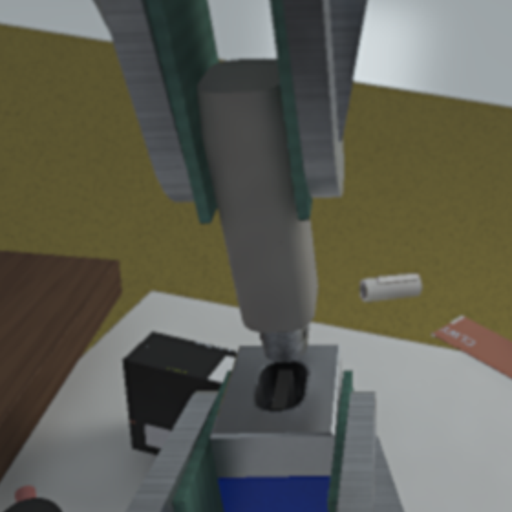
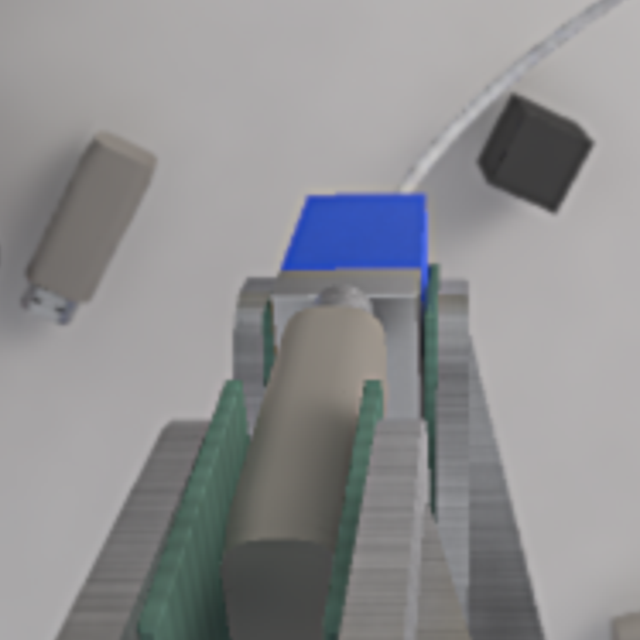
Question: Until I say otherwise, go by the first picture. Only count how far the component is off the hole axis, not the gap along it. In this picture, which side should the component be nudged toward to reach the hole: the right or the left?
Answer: It should be nudged toward the left.
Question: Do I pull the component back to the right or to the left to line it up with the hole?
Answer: left
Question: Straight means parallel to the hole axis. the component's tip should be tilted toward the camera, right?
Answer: yes
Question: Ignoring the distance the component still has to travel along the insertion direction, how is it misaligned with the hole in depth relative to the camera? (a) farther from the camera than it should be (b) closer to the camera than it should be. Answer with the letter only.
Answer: a
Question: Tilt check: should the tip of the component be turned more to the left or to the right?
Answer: left
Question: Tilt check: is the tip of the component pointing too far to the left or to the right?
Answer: right
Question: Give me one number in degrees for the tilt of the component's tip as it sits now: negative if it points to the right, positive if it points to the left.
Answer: -3°
